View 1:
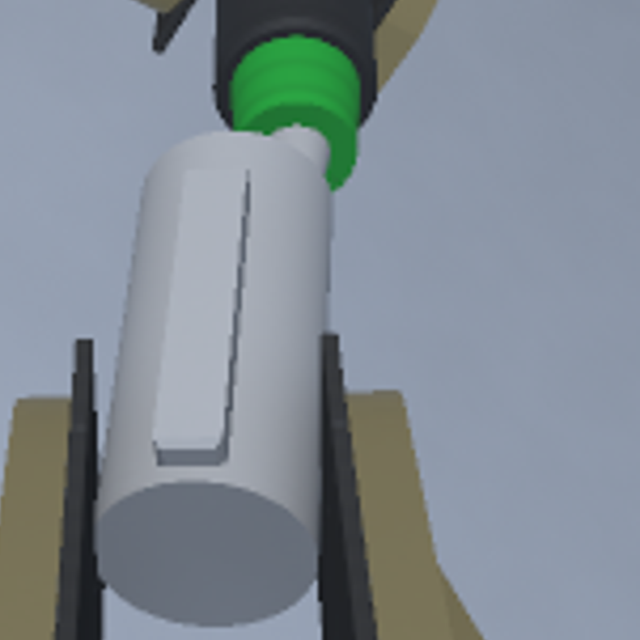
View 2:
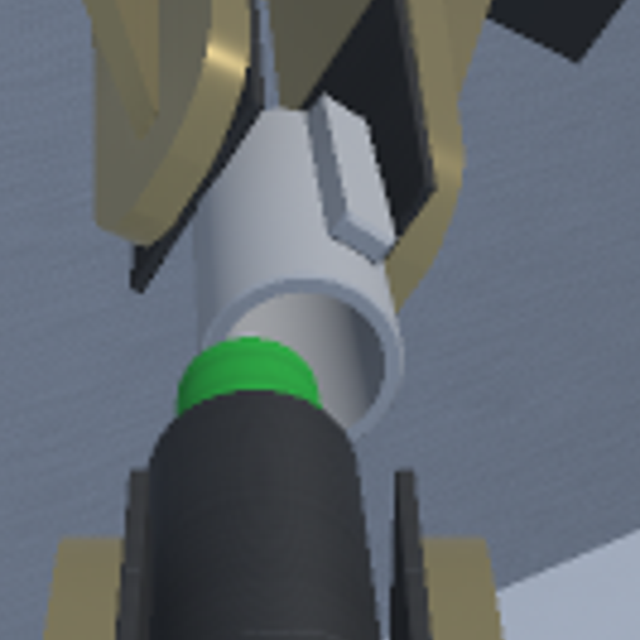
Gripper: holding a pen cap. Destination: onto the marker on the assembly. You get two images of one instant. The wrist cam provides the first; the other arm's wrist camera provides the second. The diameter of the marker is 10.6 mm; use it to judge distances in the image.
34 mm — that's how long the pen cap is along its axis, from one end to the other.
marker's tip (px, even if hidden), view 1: [297, 198]
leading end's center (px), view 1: [236, 202]
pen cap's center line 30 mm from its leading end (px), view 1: [208, 505]
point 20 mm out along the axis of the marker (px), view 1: [300, 368]
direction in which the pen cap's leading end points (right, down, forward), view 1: [0.10, -0.67, 0.74]
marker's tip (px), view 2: [244, 351]
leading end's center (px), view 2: [302, 368]
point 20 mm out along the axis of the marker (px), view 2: [235, 215]
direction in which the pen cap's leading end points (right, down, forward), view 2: [0.04, 0.43, -0.90]
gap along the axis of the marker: 1 mm
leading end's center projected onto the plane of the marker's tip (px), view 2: [302, 375]
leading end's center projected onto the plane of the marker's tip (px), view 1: [236, 195]
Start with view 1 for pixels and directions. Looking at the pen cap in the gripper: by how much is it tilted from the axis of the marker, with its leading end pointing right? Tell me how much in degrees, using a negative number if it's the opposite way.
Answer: 3
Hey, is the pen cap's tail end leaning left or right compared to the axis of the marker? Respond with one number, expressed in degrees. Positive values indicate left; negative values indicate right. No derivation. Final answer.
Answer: 3
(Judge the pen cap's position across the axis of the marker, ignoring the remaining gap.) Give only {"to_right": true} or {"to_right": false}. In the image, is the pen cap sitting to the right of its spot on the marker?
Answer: {"to_right": false}
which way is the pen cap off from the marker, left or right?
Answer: left
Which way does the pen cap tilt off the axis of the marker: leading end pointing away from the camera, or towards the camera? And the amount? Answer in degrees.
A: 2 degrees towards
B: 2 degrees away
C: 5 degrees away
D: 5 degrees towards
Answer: D
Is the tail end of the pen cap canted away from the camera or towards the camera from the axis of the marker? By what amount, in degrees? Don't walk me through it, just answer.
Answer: away, 5 degrees
